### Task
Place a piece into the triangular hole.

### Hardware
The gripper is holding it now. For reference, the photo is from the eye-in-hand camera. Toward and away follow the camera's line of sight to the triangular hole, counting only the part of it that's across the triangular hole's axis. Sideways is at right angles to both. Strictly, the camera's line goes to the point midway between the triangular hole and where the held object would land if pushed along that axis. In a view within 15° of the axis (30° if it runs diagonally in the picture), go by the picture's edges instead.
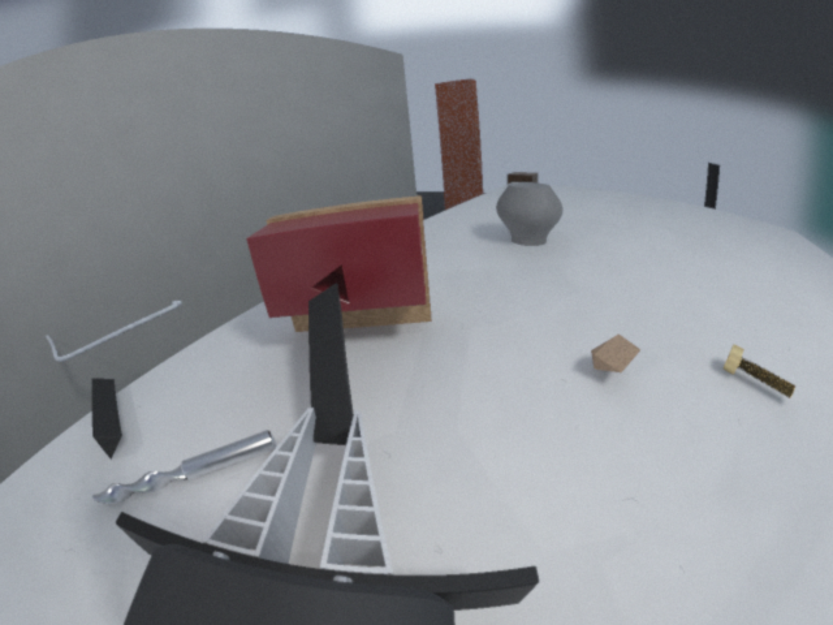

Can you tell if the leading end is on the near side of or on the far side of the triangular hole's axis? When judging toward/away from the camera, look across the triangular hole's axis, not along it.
Far side

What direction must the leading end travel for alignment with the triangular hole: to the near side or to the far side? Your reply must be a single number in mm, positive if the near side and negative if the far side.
4.3

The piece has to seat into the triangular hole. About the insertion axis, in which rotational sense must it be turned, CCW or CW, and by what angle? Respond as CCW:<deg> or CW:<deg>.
CCW:5.2

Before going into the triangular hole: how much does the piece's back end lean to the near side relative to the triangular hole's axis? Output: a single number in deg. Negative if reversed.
-8.0

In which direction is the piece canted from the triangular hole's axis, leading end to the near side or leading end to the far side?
Near side

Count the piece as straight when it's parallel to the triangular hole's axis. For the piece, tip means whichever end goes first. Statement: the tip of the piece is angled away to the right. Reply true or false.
false
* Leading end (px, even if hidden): x=329, y=297
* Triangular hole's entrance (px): x=333, y=285
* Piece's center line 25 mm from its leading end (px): x=330, y=328
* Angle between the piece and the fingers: 22.9°
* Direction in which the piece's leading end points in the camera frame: [-0.22, -0.70, 0.68]
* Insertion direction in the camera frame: [0.00, -0.48, 0.88]
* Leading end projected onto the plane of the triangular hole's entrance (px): x=331, y=291
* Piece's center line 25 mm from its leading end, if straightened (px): x=318, y=317
